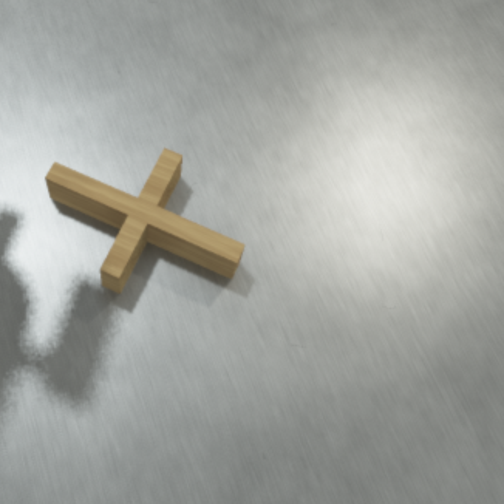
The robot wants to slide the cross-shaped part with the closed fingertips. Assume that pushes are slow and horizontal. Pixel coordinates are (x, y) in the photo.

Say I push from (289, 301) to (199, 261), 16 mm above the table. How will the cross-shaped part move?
It slides along with almost no turn.
